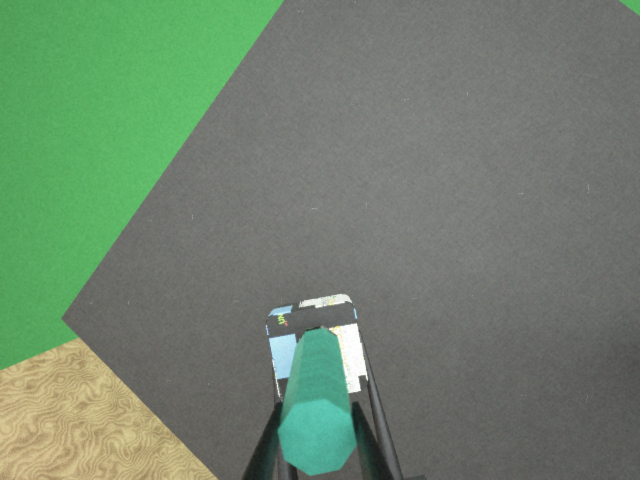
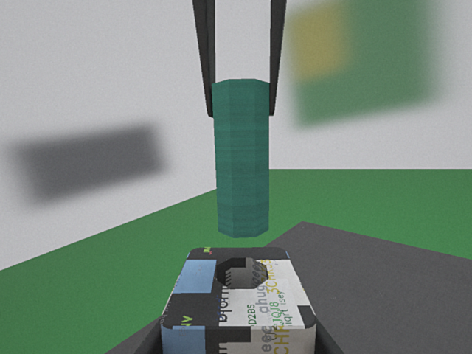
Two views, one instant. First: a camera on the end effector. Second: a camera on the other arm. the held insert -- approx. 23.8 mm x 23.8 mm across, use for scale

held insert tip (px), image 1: (318, 350)
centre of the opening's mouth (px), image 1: (318, 347)
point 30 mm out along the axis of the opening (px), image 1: (319, 369)
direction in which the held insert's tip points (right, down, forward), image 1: [0.00, -0.04, 1.00]
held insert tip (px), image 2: (243, 226)
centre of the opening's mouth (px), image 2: (241, 271)
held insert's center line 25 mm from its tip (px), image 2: (241, 176)
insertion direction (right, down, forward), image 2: [0.01, 0.99, 0.15]
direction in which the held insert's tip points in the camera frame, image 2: [0.03, 0.98, 0.18]
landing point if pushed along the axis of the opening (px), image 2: (243, 264)
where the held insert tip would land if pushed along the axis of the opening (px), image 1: (318, 337)
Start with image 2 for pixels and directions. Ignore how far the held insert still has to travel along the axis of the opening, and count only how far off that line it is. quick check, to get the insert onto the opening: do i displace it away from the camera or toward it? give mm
toward the camera, 6 mm
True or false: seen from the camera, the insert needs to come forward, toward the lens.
True
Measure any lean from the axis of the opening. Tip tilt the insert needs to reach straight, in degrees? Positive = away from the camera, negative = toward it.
-2°
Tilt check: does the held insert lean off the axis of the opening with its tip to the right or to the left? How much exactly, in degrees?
1° right
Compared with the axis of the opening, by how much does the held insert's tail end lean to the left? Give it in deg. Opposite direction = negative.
1
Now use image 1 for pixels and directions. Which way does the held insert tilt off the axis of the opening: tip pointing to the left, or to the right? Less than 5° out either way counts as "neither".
neither
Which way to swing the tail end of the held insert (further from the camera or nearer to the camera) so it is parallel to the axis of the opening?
nearer
